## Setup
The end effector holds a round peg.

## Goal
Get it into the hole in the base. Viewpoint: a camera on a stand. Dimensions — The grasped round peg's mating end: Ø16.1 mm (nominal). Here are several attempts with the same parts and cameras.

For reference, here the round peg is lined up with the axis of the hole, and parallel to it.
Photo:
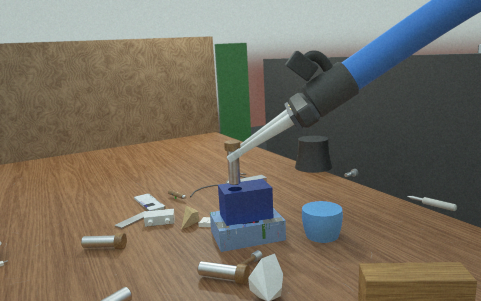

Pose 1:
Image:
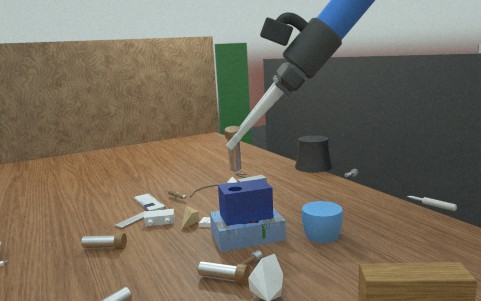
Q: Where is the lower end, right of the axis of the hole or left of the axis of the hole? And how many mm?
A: right, 2.1 mm
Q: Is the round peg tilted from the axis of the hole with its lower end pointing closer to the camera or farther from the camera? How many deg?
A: farther, 11.9 deg
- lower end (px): x=235, y=169
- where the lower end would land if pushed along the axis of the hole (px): x=236, y=189
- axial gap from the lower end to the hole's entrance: 28.6 mm

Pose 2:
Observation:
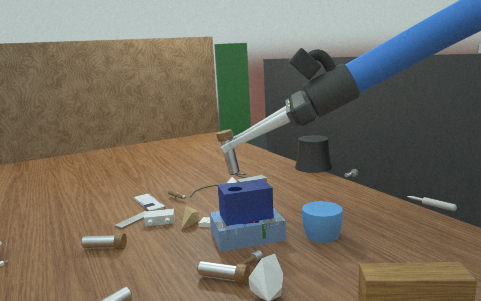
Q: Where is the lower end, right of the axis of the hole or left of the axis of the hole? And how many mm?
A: right, 0.7 mm
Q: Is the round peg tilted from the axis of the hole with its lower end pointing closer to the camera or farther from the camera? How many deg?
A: closer, 2.2 deg
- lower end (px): x=234, y=173
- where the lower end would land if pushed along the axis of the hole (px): x=235, y=188
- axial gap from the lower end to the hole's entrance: 21.7 mm
